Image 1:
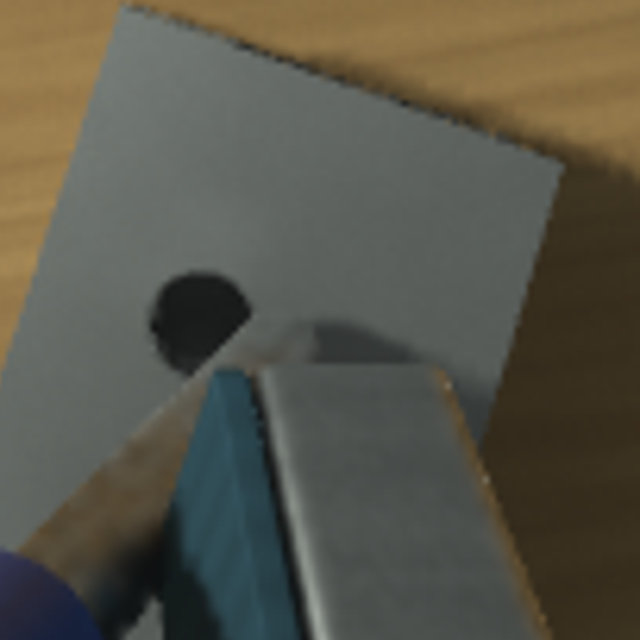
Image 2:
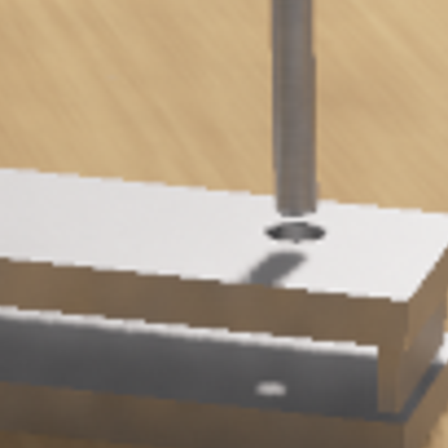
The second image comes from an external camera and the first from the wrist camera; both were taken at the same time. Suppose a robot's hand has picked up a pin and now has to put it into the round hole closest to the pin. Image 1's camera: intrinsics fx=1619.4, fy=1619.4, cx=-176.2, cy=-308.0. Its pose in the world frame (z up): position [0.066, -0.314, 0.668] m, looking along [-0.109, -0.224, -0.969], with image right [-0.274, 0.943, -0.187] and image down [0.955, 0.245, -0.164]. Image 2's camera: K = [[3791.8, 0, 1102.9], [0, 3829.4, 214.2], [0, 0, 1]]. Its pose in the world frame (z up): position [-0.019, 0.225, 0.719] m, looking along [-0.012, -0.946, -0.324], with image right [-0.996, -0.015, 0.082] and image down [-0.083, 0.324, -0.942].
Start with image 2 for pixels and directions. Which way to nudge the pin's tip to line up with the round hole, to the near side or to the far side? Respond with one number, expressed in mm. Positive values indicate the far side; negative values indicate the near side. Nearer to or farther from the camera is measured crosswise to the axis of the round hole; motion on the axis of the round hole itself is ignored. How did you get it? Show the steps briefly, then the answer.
Tip at [296, 215], round hole at [295, 232]
Gap along the axis ≈ 4.6 mm
Pushed straight in, it lands at [295, 245]
Its miss has a component of 13.7 px to the near side
Scale that way ≈ 2.34 px/mm
Offset = 13.7 / 2.34 = 5.9 mm
=> 5.9
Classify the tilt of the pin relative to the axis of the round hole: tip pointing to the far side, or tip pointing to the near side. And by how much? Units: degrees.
15° to the near side
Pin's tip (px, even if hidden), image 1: [282, 349]
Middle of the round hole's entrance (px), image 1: [203, 327]
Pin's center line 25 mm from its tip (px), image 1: [208, 434]
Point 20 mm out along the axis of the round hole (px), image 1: [214, 389]
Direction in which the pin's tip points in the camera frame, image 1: [0.44, 0.14, 0.89]
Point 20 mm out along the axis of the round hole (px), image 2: [297, 101]
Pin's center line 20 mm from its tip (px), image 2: [293, 76]
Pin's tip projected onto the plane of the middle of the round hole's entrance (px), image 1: [277, 336]
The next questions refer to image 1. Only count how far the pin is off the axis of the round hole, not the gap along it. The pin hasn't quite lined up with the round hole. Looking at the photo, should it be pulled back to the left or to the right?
It should be pulled back to the left.
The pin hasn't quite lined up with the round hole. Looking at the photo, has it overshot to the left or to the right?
It has overshot to the right.
